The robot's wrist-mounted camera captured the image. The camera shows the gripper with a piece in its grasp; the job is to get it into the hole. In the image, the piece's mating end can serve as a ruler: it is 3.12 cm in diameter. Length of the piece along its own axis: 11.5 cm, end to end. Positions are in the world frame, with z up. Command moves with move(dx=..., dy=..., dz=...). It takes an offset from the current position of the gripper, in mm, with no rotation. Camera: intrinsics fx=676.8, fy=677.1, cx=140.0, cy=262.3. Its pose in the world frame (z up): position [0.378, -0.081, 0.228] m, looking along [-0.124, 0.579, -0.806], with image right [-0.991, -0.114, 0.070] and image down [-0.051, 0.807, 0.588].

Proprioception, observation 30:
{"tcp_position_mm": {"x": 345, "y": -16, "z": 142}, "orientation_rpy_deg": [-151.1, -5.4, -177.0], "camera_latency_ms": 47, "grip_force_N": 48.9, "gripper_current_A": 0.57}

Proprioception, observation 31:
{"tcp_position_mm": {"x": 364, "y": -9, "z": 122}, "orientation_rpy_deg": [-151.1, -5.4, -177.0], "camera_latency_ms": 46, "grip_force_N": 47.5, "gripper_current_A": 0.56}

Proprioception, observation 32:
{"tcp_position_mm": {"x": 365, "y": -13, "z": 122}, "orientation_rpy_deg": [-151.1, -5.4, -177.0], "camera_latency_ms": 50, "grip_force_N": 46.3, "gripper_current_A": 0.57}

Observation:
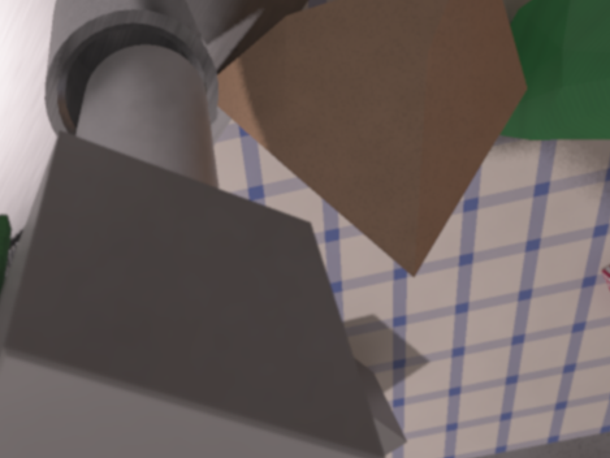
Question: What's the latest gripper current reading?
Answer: 0.57 A

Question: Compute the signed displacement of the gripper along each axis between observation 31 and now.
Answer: {"x": 1, "y": -4, "z": 0}

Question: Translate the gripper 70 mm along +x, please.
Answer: move(dx=70, dy=0, dz=0)
